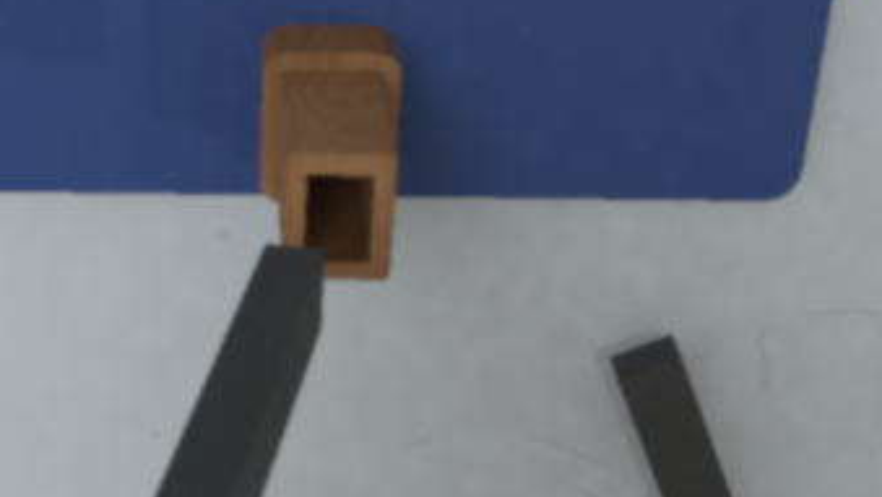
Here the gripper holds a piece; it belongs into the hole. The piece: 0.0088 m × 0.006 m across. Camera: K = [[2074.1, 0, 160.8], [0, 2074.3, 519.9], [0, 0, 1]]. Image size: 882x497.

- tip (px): (294, 284)
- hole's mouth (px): (338, 219)
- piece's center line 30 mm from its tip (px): (236, 431)
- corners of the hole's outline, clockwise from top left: (306, 174), (375, 175), (370, 262), (302, 261)
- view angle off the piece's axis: 27°
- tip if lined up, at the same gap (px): (345, 285)
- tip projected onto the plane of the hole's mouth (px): (290, 218)

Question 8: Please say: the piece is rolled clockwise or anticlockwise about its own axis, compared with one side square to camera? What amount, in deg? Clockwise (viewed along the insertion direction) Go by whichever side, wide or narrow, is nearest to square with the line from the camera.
anticlockwise, 17°

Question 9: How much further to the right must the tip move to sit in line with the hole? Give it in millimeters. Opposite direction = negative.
5.0

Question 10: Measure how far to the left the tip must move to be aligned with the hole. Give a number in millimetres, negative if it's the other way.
-5.0

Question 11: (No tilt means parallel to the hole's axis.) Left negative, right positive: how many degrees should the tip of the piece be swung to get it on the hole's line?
-11°

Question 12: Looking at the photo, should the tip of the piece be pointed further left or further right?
It should be pointed further left.

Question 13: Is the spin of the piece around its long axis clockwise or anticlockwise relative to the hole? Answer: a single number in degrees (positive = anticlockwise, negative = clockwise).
0
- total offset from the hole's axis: 5.0 mm
